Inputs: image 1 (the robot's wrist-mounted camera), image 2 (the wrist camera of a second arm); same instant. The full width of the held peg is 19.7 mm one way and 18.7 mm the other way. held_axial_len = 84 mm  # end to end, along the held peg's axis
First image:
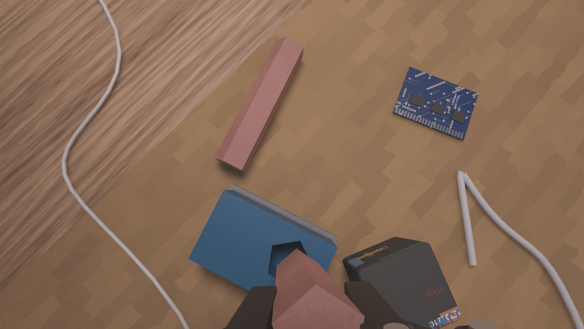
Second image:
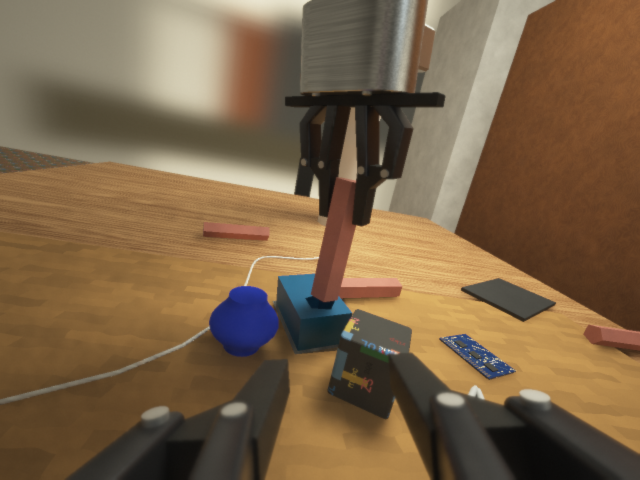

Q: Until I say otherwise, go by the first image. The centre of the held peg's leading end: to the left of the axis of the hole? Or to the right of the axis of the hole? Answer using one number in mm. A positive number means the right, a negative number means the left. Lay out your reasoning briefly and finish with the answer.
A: Leading end at (297, 271), hole at (289, 262)
Gap along the axis ≈ 8.1 mm
Pushed straight in, it lands at (297, 266)
Its miss has a component of 8.4 px to the right
Scale that way ≈ 1.99 px/mm
Offset = 8.4 / 1.99 = 4.2 mm
=> 4.2
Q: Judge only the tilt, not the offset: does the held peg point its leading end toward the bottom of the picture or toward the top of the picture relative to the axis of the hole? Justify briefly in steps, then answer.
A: Leading end at (297, 271)
50 mm back along its center line: (306, 296)
If it were straight, that would be at (299, 312)
The difference has a component of 15.7 px toward the top of the picture
At about 3.29 px/mm, that's 15.7 / 3.29 = 4.8 mm
Its rear end leans asin(4.8 / 50) = 6° that way, so its leading end points toward the bottom of the picture
=> down
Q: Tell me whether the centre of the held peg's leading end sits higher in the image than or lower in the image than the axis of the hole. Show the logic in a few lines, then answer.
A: Leading end at (297, 271), hole at (289, 262)
Gap along the axis ≈ 8.1 mm
Pushed straight in, it lands at (297, 266)
Its miss has a component of 4.0 px toward the bottom of the picture
Scale that way ≈ 2.04 px/mm
Offset = 4.0 / 2.04 = 2.0 mm
=> lower
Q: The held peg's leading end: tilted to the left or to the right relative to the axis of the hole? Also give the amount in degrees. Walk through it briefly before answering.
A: Leading end at (297, 271)
50 mm back along its center line: (306, 296)
If it were straight, that would be at (299, 312)
The difference has a component of 7.2 px to the right
At about 3.18 px/mm, that's 7.2 / 3.18 = 2.3 mm
Its rear end leans asin(2.3 / 50) = 3° that way, so its leading end points to the left
=> 3° left
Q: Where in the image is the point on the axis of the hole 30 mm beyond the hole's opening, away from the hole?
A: (287, 280)
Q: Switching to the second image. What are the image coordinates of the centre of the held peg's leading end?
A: (324, 295)
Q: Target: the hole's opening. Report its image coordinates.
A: (320, 301)
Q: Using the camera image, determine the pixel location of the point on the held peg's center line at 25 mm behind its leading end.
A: (331, 263)
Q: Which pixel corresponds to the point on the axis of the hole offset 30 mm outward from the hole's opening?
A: (325, 264)
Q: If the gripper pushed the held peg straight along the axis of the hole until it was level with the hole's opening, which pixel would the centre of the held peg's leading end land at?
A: (322, 305)
